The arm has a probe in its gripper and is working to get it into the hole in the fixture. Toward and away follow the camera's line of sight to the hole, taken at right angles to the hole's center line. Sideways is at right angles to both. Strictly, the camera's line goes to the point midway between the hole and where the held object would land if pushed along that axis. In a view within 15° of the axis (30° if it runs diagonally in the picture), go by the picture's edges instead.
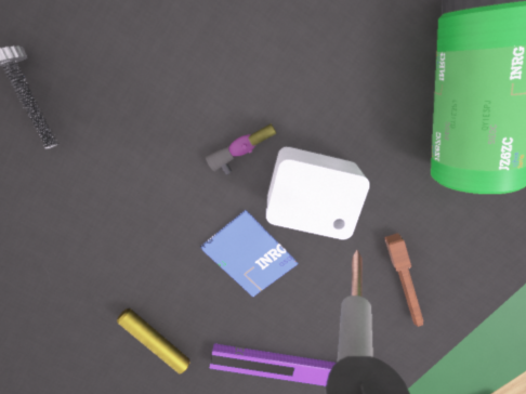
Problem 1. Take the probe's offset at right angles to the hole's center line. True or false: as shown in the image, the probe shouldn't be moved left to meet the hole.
False
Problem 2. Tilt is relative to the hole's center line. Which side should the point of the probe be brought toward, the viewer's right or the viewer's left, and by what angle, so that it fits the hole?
The viewer's left, 13°
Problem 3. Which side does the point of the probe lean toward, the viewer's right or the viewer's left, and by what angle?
The viewer's right, 13°
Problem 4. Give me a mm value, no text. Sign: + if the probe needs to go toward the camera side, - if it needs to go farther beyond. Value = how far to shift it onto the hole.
4.6
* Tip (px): [357, 250]
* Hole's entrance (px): [339, 224]
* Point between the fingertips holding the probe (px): [355, 377]
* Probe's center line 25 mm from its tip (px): [356, 282]
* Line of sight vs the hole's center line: 29°
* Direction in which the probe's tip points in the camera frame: [0.23, -0.38, 0.90]
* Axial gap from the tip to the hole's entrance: 23.7 mm
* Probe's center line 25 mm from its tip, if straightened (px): [370, 280]
